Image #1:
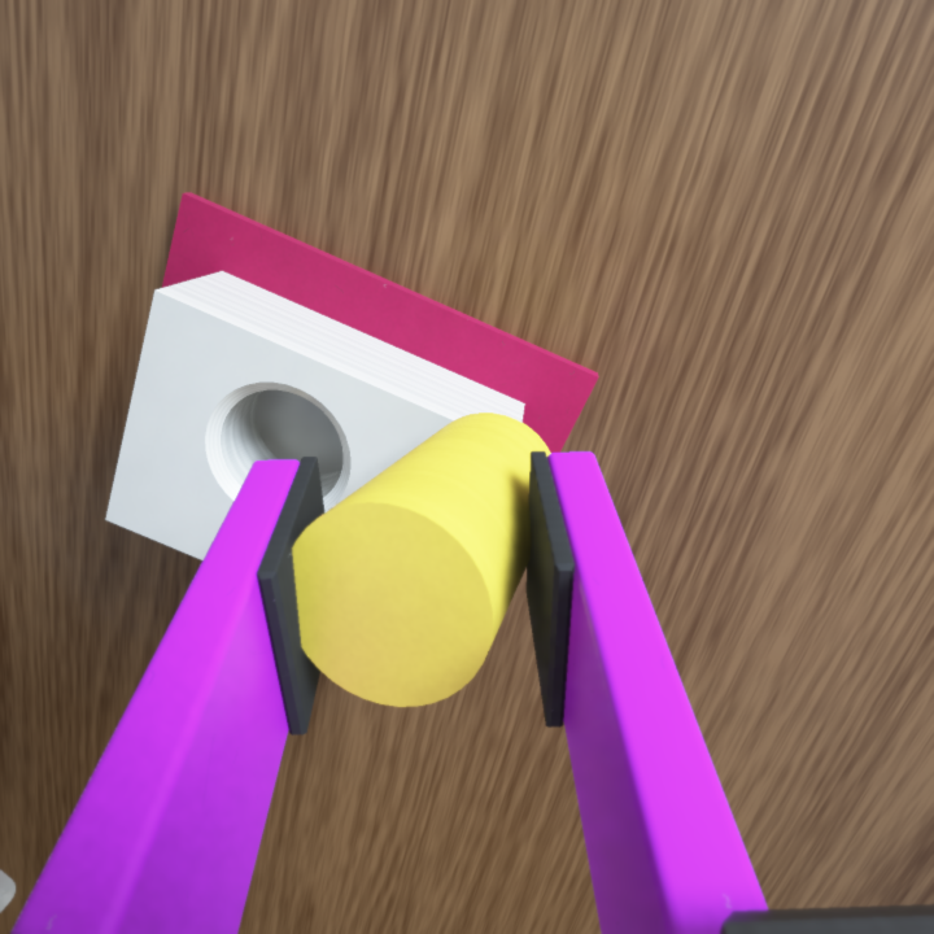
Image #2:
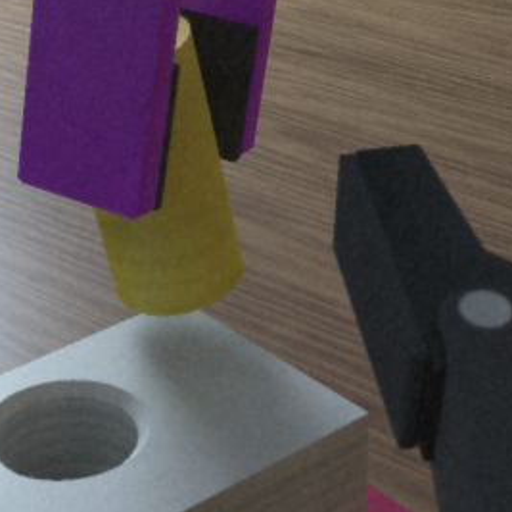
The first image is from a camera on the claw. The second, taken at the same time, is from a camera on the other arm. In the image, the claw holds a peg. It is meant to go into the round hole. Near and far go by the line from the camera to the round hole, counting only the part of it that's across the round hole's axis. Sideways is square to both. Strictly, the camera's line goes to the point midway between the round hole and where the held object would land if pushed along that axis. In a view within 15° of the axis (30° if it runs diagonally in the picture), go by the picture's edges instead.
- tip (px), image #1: (488, 481)
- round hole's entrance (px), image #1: (277, 455)
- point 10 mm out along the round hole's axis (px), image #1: (254, 477)
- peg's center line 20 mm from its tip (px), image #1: (453, 523)
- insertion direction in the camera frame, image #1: [0.12, -0.38, 0.92]
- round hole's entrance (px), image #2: (65, 427)
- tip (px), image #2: (180, 277)
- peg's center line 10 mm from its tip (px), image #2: (167, 228)
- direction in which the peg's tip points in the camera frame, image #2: [0.25, 0.84, 0.48]
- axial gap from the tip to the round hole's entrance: 7.0 mm
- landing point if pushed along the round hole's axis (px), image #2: (181, 312)
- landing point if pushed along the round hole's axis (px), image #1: (492, 464)
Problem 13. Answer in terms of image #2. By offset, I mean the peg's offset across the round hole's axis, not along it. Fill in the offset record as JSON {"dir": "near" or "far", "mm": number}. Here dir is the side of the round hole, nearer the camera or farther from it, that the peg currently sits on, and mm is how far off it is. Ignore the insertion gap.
{"dir": "far", "mm": 31.7}
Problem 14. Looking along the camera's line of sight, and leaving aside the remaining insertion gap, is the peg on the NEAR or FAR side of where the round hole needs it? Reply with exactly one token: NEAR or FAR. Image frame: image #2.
FAR
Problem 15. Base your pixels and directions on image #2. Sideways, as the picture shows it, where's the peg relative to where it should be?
Too far right
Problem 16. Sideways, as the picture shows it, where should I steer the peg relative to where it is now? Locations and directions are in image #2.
Further left
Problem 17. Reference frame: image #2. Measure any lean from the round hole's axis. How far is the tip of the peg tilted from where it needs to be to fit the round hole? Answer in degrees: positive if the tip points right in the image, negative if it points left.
+10°
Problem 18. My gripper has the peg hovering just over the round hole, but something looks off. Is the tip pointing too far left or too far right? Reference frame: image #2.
Too far right.
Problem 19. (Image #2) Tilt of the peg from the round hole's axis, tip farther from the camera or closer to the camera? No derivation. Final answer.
farther
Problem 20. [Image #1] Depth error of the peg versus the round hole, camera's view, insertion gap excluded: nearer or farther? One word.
nearer
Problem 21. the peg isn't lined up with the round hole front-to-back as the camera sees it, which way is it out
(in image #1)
forward, toward the camera
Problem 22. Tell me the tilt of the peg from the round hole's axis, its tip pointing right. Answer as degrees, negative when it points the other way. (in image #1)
11
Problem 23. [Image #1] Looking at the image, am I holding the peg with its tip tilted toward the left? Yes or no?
No
